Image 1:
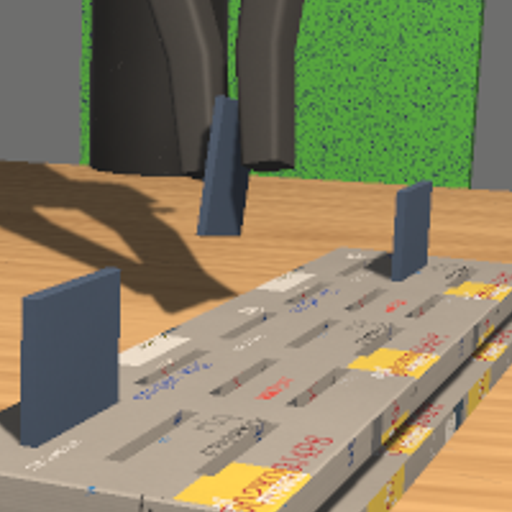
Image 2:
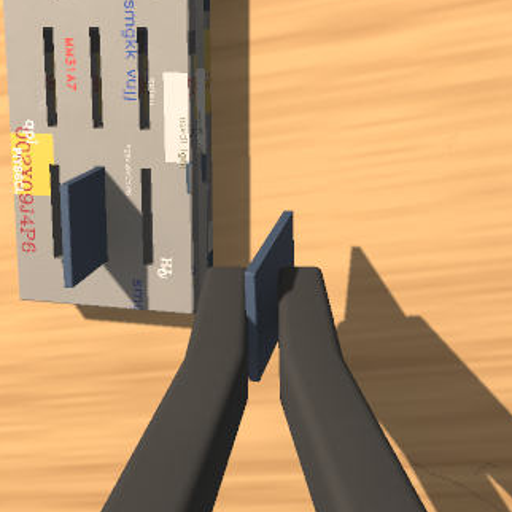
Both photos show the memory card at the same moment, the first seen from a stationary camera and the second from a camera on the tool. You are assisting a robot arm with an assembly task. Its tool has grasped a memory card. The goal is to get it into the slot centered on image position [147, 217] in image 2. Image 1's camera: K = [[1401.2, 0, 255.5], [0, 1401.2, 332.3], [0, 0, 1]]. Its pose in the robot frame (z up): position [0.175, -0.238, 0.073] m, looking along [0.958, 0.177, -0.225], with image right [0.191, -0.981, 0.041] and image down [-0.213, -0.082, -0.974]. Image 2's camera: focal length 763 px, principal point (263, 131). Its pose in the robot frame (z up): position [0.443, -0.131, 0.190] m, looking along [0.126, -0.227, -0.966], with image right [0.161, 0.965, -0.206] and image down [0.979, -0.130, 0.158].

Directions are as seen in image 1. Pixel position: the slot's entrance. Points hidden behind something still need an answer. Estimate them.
(356, 266)
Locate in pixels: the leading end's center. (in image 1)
(219, 236)
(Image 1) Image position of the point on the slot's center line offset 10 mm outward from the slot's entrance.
(359, 222)
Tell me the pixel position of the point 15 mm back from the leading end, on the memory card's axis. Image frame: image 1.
(228, 172)
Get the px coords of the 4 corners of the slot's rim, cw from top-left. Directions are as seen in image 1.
(334, 274), (366, 258), (377, 259), (346, 276)
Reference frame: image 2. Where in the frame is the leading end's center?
(290, 257)
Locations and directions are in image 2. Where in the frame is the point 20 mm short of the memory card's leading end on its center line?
(267, 299)
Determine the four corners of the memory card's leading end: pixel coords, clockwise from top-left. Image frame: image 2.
(284, 210), (293, 210), (295, 304), (286, 303)
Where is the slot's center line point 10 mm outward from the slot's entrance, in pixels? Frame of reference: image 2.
(132, 228)
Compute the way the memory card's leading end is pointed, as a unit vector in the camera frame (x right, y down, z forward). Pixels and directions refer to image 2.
[0.27, -0.28, 0.92]
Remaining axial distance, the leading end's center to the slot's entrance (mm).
2.6 mm
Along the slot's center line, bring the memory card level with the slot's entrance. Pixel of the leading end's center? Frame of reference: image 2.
(291, 254)
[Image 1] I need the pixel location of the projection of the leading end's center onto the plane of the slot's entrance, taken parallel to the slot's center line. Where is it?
(218, 246)
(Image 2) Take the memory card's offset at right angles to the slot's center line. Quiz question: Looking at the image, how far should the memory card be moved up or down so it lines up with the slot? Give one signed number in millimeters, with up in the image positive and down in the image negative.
+7.0 mm
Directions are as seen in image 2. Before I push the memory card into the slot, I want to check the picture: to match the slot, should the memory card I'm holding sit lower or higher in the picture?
higher
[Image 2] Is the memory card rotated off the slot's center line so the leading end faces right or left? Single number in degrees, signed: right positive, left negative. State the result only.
+4
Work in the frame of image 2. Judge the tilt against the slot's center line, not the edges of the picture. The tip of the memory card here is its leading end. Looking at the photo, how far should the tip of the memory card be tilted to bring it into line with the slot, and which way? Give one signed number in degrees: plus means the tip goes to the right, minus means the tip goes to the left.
-4°
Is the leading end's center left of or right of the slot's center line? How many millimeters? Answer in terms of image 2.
36.1 mm right
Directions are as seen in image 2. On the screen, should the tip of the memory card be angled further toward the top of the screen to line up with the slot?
No
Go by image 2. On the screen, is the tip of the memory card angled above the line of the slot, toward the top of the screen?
Yes
